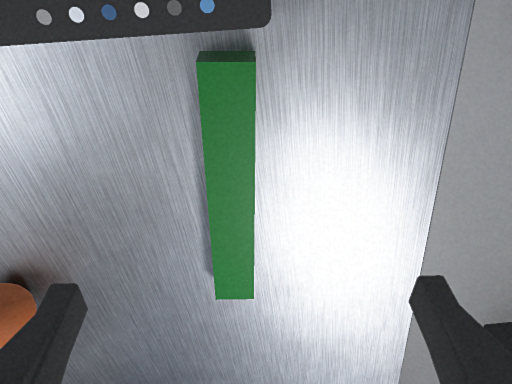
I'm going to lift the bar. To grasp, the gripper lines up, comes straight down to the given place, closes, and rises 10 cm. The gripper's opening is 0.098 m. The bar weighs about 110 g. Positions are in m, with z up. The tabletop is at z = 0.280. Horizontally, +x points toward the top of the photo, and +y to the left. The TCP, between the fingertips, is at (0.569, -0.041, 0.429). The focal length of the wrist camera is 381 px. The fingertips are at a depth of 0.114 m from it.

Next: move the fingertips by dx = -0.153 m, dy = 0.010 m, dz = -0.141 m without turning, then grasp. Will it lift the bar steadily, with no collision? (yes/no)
yes

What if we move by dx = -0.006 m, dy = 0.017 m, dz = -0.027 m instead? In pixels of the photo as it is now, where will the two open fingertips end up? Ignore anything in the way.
(66, 247) and (337, 242)

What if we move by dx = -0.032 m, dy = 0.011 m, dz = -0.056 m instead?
(119, 244) and (330, 239)

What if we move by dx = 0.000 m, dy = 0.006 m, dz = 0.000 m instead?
(61, 296) and (390, 289)

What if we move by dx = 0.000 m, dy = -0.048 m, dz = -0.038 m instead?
(246, 212) and (500, 208)
